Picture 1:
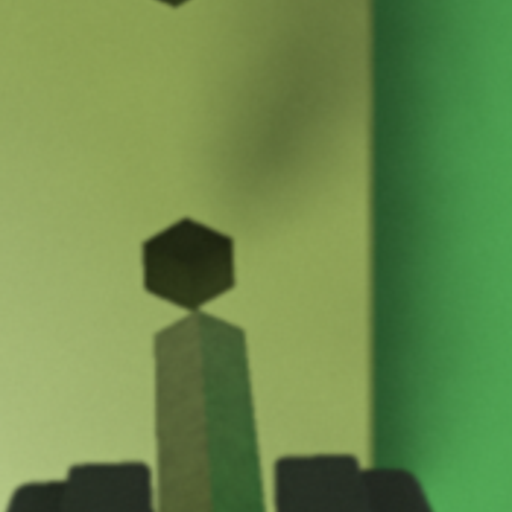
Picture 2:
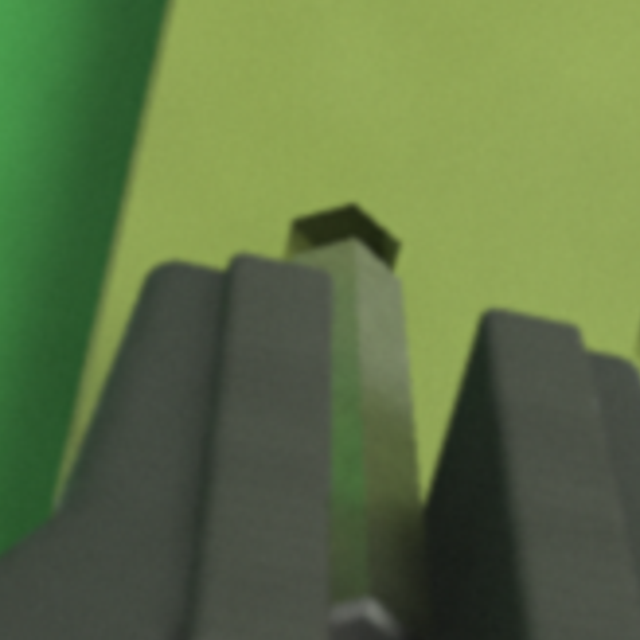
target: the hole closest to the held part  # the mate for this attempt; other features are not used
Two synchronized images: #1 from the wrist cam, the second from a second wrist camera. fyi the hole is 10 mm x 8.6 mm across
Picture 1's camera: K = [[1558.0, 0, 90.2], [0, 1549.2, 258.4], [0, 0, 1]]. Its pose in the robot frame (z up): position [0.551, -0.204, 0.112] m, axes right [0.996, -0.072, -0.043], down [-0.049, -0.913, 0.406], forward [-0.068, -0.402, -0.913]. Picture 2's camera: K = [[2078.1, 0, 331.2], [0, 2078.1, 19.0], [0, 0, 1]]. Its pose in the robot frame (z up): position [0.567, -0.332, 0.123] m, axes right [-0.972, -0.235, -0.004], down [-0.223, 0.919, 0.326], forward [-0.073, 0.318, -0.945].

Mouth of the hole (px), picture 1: (188, 264)
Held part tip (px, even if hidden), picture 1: (200, 350)
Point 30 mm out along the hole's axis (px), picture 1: (194, 424)
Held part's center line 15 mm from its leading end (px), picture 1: (206, 448)
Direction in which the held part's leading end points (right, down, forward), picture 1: [0.03, -0.47, 0.88]
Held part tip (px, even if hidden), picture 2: (339, 294)
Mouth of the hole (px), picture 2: (339, 259)
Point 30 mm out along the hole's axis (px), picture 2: (339, 466)
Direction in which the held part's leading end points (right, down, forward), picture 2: [0.00, -0.26, 0.97]
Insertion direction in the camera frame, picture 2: [0.00, -0.33, 0.95]
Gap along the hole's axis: 12 mm
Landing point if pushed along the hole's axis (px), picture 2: (339, 223)
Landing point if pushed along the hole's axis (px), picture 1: (197, 292)

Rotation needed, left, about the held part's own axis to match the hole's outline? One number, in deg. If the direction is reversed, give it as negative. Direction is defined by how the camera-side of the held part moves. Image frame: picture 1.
0.0

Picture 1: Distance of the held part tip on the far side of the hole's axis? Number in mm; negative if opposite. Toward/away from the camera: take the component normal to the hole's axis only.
3

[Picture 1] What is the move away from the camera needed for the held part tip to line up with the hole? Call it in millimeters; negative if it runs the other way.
-3

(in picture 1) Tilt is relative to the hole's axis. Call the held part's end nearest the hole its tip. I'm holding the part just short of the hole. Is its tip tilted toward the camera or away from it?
Toward the camera.

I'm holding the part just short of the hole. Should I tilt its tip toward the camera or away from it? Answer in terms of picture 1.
Away from the camera.

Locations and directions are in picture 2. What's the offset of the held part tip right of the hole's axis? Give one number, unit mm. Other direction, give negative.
0

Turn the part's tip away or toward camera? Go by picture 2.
toward
